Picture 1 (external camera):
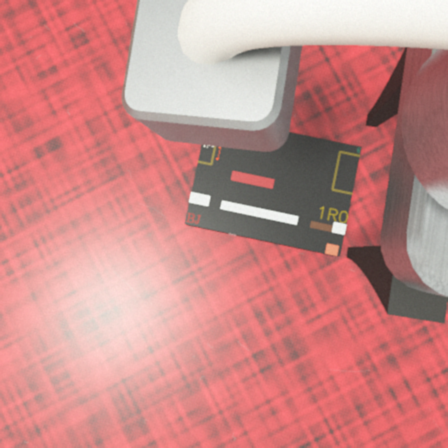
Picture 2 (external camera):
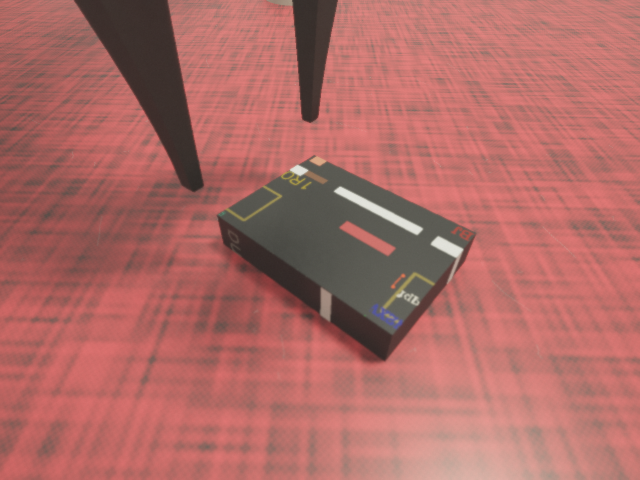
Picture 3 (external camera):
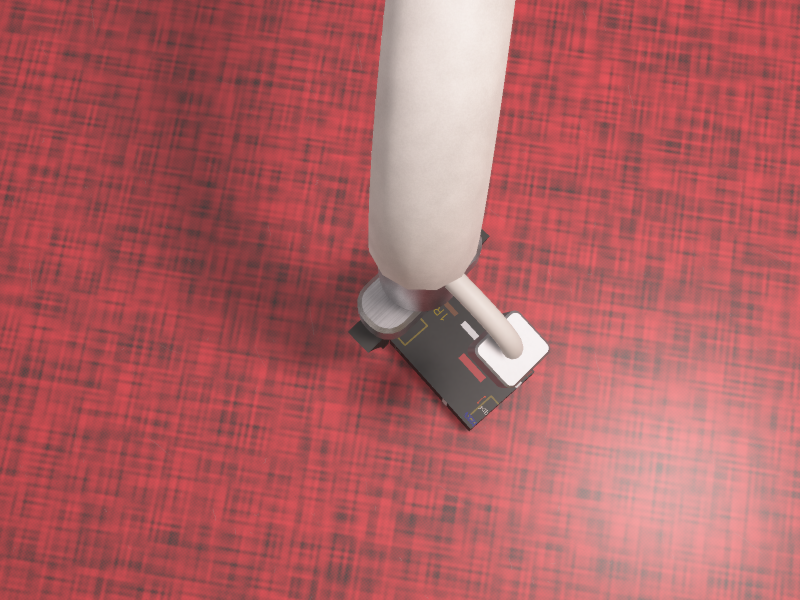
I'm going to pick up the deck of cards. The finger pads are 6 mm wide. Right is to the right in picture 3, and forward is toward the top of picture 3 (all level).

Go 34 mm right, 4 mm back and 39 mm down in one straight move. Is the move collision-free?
No.
